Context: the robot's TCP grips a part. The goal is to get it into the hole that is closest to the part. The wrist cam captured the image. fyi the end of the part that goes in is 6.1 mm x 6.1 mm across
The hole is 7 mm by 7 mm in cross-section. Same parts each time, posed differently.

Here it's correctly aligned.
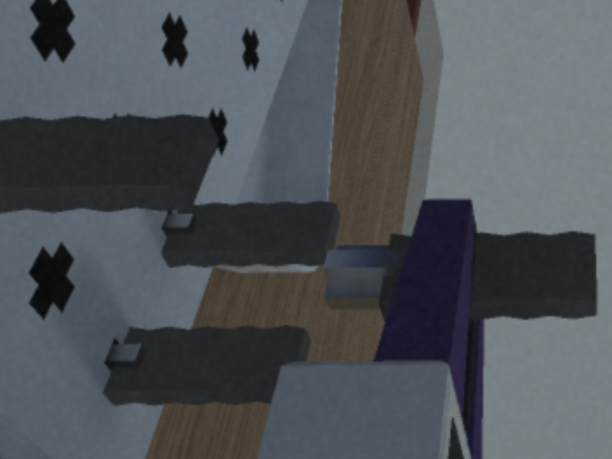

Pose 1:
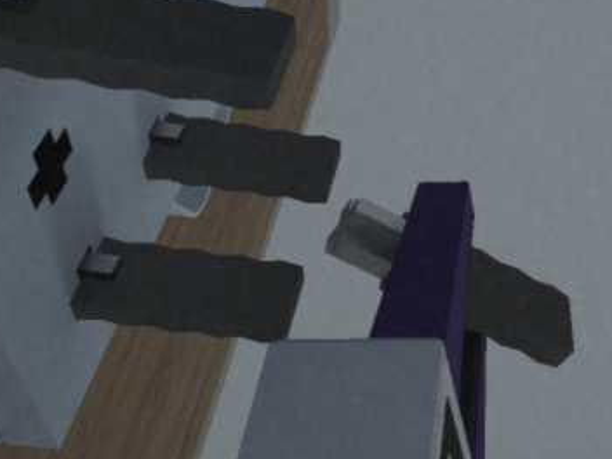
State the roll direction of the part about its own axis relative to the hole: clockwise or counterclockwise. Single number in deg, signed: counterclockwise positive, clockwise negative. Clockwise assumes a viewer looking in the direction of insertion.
-13
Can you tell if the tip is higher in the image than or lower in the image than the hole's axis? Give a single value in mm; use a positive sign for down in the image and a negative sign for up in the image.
1
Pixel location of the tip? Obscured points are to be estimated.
(341, 224)
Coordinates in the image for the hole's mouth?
(50, 167)
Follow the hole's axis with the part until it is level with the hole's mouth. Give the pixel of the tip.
(57, 183)

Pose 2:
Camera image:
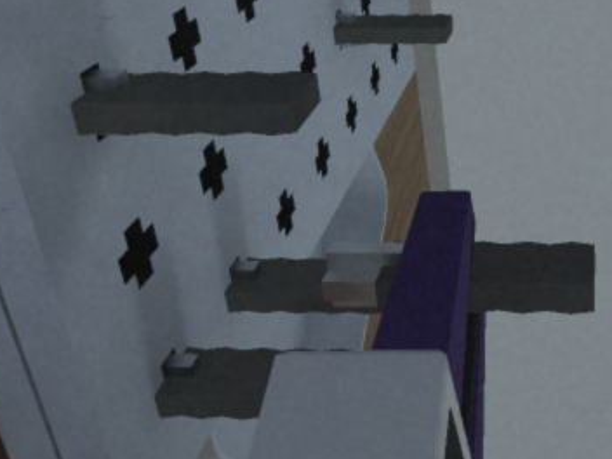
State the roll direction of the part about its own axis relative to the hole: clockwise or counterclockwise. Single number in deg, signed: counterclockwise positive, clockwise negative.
-4
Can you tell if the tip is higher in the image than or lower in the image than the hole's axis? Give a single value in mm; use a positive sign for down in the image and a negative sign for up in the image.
2
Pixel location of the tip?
(331, 274)
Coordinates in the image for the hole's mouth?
(139, 253)
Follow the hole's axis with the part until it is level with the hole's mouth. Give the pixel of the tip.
(116, 272)
